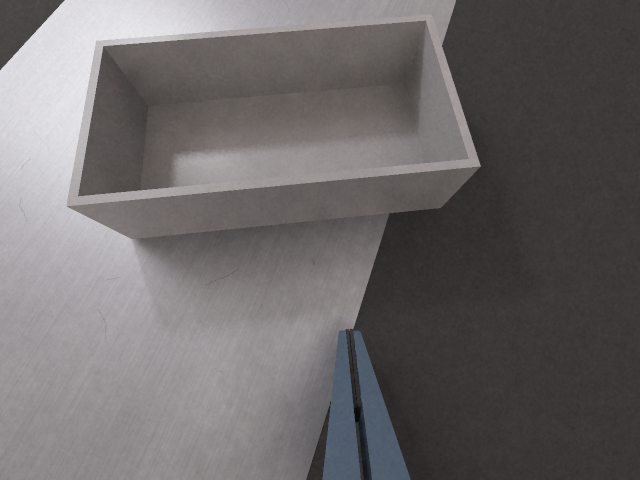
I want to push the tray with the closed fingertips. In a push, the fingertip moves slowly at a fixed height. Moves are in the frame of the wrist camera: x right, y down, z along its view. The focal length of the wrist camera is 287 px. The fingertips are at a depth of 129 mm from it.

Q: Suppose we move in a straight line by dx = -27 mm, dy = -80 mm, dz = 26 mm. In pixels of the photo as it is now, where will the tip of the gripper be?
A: (292, 173)

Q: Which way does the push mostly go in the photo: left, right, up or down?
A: up

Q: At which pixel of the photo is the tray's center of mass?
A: (280, 136)

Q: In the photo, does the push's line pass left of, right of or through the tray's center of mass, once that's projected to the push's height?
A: Through it

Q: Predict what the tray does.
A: It slides along with almost no turn.

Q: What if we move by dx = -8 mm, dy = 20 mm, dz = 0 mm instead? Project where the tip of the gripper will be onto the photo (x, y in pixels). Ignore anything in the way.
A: (331, 382)
